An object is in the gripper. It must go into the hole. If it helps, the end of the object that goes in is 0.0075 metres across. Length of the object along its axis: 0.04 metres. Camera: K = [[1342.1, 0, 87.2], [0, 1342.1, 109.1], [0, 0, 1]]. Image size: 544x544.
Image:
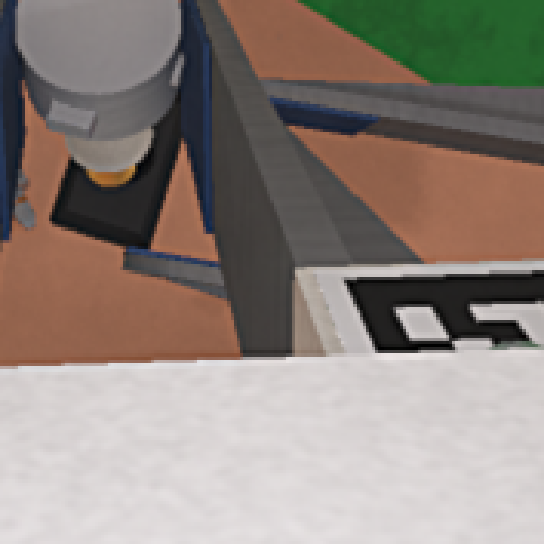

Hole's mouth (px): [127, 156]
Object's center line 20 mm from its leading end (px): [105, 99]
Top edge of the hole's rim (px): [126, 130]
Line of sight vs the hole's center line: 7°
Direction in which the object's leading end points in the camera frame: [0.05, 0.48, 0.88]
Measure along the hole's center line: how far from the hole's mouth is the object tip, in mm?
Can't tell exactly from nearly end-on: roughly 15 to 38 mm. A side view would help.
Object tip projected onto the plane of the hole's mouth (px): [111, 178]
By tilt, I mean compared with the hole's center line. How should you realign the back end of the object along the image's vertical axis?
Tilt it down
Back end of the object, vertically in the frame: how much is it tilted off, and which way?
20°, up
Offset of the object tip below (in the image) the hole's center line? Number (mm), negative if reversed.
3.7
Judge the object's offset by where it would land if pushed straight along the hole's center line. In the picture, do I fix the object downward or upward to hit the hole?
Fix it upward in the picture.
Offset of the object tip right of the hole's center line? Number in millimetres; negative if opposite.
-2.5
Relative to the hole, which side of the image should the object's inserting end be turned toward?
Left
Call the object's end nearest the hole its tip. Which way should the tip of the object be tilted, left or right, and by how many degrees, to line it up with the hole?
Left, 2 degrees
